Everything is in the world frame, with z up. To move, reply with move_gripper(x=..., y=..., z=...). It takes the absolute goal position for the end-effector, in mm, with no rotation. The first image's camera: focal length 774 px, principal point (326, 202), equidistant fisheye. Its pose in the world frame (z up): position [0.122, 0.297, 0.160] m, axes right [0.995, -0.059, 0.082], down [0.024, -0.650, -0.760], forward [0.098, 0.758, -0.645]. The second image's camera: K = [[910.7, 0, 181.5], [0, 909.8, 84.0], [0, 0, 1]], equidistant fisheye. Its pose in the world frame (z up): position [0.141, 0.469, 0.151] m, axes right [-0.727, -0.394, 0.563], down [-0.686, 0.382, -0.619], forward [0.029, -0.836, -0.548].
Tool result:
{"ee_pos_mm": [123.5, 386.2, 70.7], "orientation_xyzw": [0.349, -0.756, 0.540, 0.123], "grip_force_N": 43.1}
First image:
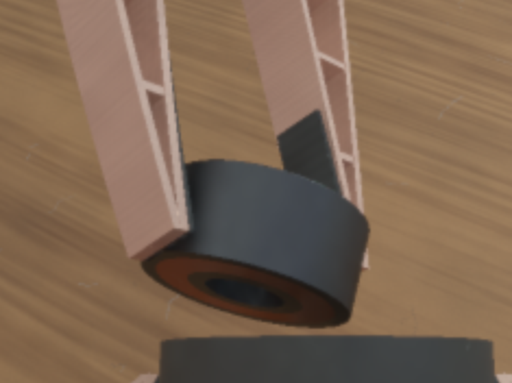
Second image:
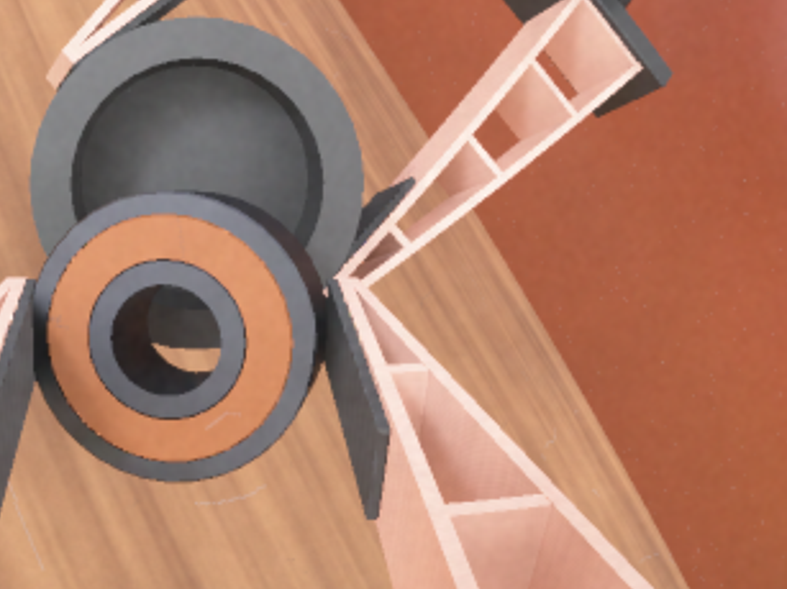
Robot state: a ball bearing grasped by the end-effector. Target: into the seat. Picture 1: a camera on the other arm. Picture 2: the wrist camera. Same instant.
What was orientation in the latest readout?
[0.349, -0.756, 0.540, 0.123]
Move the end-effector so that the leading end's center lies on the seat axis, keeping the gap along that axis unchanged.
move_gripper(x=135.5, y=378.4, z=81.5)
